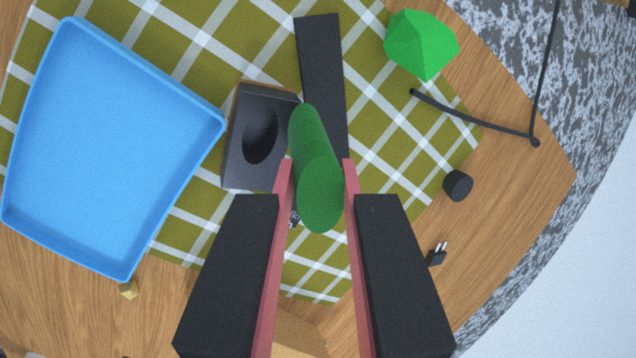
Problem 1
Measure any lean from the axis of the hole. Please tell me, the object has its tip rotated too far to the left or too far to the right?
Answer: Too far to the right.
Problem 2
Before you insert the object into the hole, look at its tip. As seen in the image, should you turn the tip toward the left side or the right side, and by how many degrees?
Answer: The left side, 8 degrees
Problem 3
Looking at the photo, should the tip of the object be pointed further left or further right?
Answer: It should be pointed further left.
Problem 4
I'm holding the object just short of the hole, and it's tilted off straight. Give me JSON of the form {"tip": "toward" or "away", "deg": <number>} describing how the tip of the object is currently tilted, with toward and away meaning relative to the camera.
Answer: {"tip": "away", "deg": 7}
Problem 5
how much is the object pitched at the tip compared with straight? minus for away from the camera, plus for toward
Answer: -7°
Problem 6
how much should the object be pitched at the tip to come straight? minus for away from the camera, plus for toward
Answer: +7°
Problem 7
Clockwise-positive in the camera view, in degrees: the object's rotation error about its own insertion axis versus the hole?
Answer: -18°
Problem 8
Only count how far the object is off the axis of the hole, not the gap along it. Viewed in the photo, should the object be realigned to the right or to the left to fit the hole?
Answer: Left
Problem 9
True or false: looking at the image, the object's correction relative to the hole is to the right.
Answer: False
